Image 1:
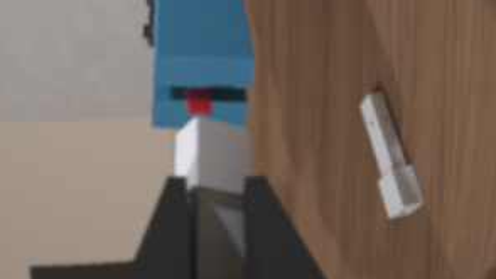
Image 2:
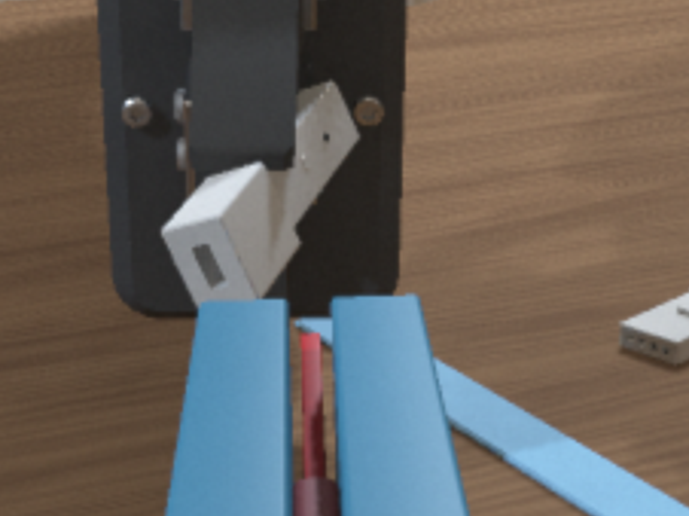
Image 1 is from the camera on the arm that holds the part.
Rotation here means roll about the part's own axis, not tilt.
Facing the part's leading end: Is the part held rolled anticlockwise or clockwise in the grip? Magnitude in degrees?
24.7 deg anticlockwise
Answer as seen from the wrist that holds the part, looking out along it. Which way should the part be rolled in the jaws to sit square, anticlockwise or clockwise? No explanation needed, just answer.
anticlockwise
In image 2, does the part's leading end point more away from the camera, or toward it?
toward
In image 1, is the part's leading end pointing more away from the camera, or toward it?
away
